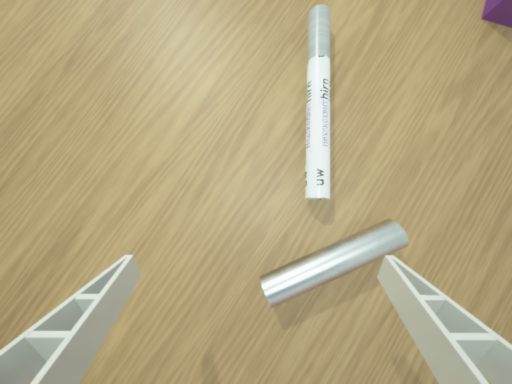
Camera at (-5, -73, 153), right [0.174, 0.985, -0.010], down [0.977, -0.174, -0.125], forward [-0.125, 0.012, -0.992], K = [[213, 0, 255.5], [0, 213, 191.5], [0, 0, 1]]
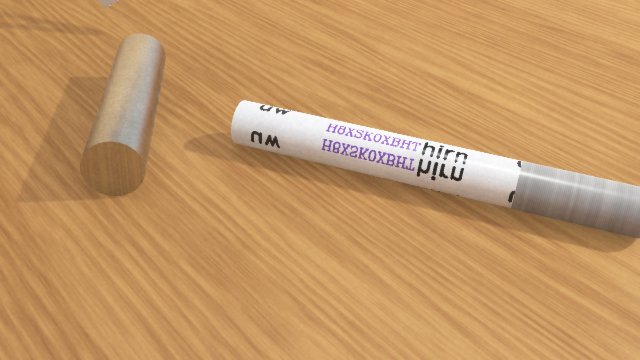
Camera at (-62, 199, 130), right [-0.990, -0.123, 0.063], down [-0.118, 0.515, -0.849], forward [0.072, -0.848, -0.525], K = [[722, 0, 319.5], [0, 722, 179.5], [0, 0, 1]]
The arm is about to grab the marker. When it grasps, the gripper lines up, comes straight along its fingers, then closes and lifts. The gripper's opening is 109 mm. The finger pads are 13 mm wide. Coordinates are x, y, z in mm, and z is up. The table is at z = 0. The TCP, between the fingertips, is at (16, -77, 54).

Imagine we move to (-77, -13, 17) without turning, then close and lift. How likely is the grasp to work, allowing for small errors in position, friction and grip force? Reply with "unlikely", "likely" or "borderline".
borderline
